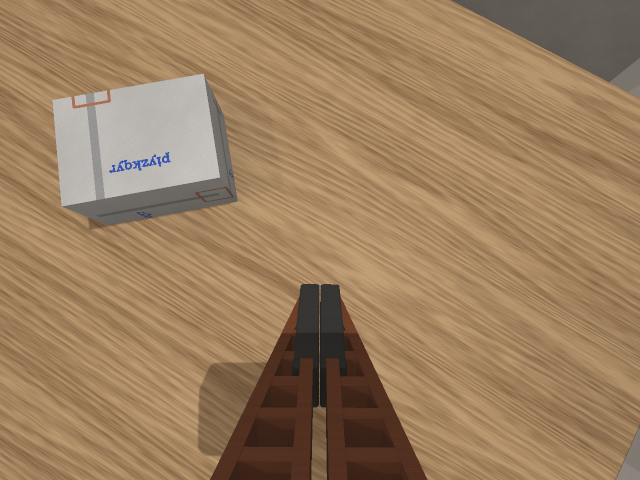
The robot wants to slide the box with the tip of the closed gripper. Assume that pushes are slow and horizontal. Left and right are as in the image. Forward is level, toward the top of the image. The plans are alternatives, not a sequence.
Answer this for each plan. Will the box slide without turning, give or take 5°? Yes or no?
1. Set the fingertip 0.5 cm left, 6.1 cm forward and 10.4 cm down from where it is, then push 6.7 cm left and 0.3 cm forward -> No
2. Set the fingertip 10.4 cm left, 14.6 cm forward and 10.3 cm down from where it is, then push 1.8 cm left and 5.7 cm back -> No
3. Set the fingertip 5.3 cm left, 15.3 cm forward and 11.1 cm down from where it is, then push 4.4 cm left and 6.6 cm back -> No
